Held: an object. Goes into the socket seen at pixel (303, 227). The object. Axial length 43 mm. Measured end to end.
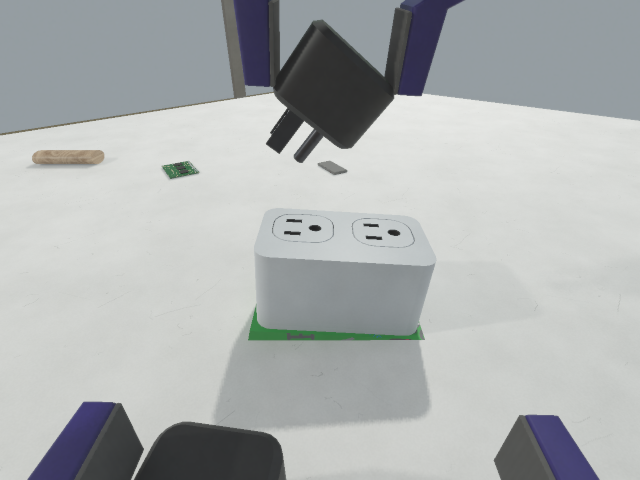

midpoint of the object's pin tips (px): (285, 151)
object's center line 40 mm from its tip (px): (352, 61)
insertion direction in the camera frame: [-0.06, 0.85, 0.52]
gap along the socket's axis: 45 mm
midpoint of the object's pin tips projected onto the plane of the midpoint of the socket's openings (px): (284, 247)
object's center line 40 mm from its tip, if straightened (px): (286, 32)

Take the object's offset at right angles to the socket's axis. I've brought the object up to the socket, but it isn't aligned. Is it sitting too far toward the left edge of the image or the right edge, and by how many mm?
The left edge, 9 mm

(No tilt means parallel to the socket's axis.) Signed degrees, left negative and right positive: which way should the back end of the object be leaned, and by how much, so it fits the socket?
-34.4°

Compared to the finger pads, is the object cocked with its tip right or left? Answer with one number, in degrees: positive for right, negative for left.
-34.7

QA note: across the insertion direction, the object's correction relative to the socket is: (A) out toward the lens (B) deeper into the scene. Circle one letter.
B

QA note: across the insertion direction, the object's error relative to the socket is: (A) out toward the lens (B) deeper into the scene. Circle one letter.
A

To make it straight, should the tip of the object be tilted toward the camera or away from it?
The tip should be tilted 5.2° toward the camera.

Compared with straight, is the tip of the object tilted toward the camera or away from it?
The tip is tilted 5.2° away from the camera.
